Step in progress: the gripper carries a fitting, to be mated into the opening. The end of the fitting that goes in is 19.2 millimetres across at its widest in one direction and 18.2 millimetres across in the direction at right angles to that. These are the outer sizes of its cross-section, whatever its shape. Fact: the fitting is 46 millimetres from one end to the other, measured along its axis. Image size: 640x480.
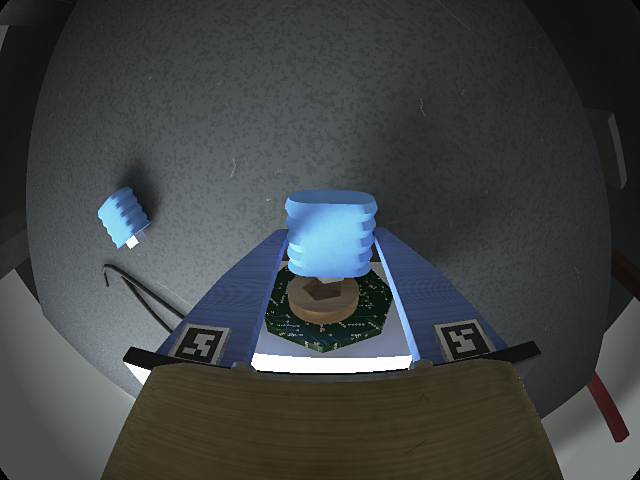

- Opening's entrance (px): (323, 288)
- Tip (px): (329, 274)
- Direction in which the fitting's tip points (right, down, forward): [-0.01, 0.90, 0.44]
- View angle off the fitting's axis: 56 degrees
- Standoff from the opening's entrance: 4.5 mm
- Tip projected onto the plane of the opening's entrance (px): (329, 280)
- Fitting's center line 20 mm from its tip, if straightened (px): (329, 243)

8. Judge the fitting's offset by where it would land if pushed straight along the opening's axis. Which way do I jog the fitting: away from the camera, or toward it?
toward

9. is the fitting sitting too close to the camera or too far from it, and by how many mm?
too far from the camera, 7.1 mm

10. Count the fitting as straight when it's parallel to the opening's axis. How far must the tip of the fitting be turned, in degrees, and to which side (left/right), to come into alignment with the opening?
2 degrees, right

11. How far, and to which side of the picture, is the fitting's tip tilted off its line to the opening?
2° to the left
